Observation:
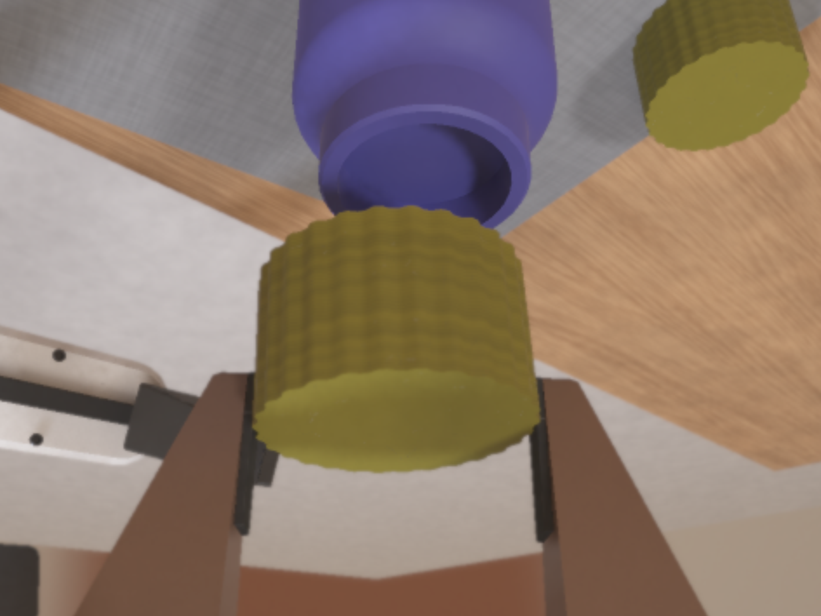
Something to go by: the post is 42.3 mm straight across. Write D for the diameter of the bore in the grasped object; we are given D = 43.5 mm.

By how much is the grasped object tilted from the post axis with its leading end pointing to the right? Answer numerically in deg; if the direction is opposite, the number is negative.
-3
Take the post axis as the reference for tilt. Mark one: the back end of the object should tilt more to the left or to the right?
left
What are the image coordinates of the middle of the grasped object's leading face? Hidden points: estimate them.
[390, 288]
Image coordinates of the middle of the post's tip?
[423, 188]
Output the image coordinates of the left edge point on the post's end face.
[322, 189]
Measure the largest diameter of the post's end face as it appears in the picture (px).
205 px
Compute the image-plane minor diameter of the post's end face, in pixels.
136 px
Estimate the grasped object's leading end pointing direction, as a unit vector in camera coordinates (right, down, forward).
[-0.02, -0.92, 0.39]
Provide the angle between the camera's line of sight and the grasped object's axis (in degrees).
58°
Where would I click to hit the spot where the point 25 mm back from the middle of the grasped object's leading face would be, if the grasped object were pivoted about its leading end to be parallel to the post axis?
[388, 411]
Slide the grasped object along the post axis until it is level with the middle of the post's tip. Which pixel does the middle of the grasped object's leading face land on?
[391, 187]
